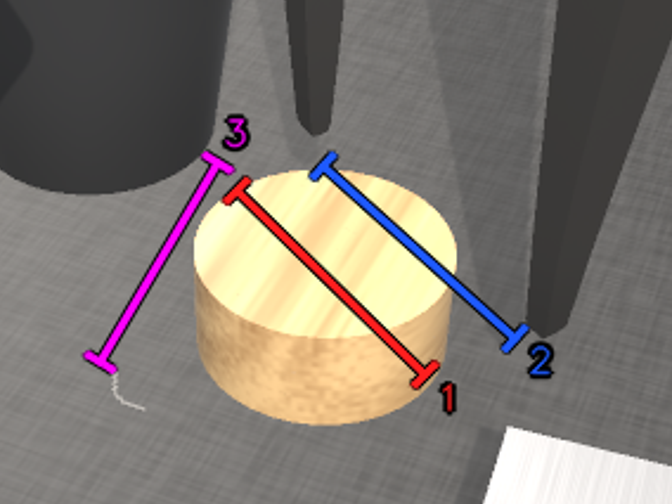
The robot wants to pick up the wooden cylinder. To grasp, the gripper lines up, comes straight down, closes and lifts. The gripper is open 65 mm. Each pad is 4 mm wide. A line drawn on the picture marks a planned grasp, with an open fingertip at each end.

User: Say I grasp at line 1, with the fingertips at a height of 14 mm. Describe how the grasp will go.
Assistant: It's held firmly, and lifts cleanly.
